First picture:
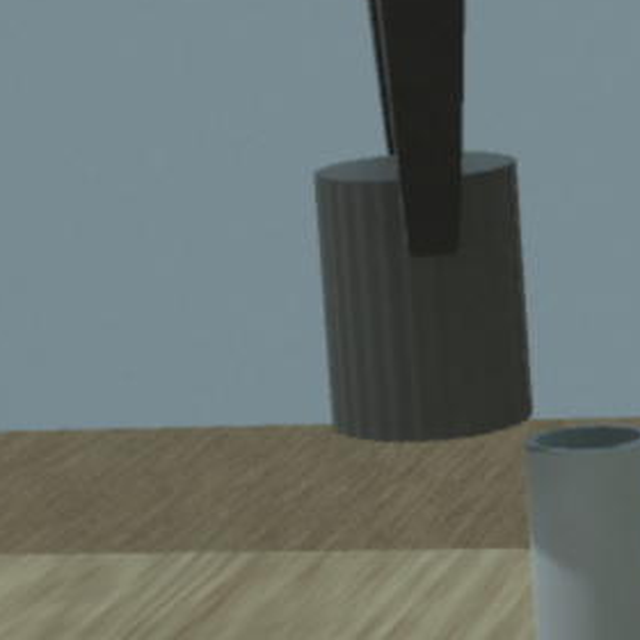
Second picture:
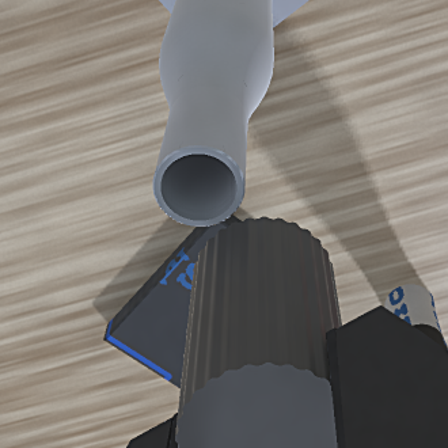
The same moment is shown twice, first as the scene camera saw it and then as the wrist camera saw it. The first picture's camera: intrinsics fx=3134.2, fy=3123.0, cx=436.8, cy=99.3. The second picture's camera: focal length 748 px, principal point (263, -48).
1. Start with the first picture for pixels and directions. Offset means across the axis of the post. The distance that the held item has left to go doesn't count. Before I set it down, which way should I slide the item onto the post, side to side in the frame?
Right

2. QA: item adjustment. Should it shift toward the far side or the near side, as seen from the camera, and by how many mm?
Far side, 2 mm

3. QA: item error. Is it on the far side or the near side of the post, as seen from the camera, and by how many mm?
Near side, 2 mm

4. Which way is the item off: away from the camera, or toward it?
toward
